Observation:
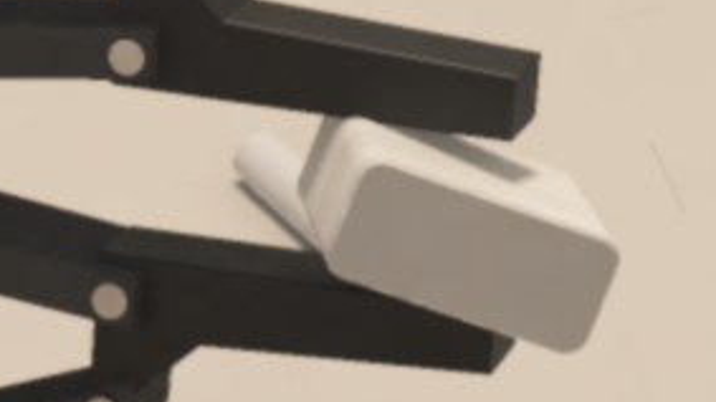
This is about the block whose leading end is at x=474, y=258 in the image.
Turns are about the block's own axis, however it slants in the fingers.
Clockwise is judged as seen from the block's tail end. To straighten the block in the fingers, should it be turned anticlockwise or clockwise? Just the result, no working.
clockwise
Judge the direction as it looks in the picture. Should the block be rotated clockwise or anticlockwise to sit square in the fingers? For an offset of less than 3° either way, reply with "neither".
anticlockwise
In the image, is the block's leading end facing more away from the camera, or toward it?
toward
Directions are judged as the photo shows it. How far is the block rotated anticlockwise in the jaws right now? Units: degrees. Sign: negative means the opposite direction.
-17.7
